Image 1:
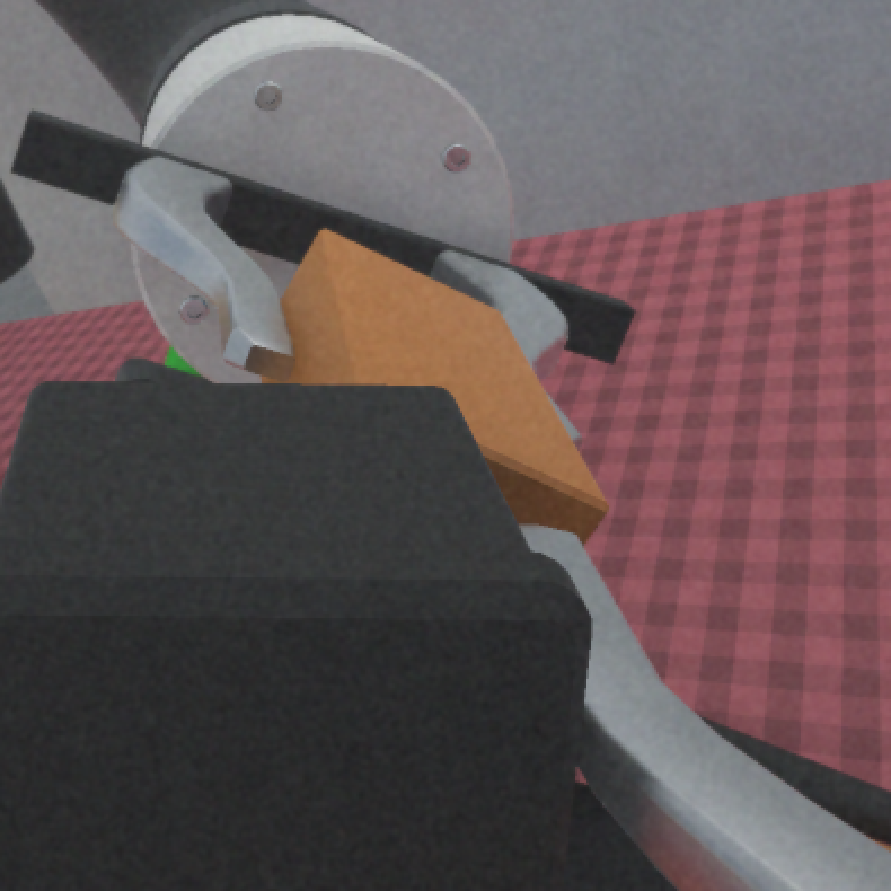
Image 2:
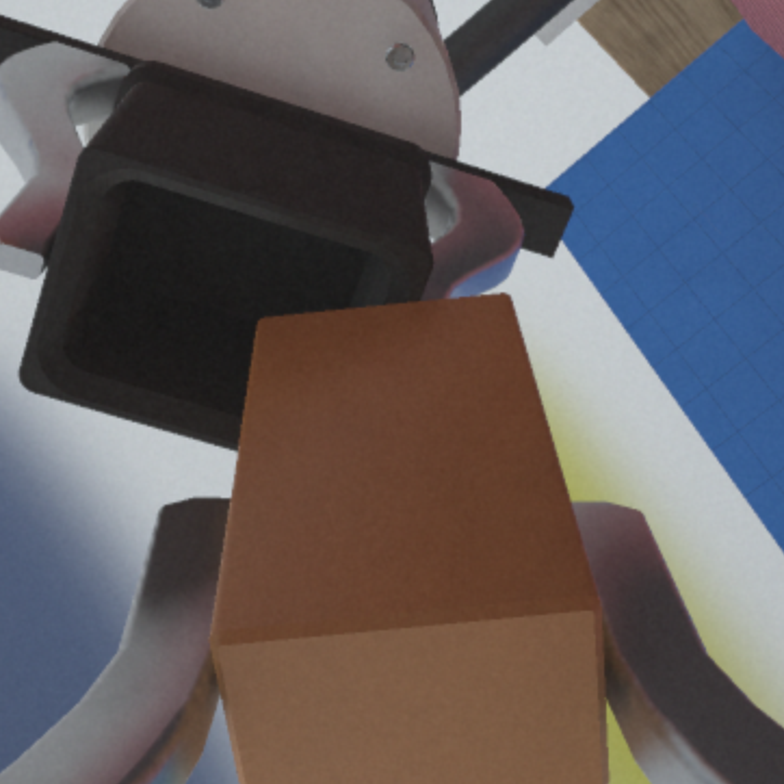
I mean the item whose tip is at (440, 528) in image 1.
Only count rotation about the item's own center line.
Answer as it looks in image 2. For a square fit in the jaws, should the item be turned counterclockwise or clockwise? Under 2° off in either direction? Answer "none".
Clockwise
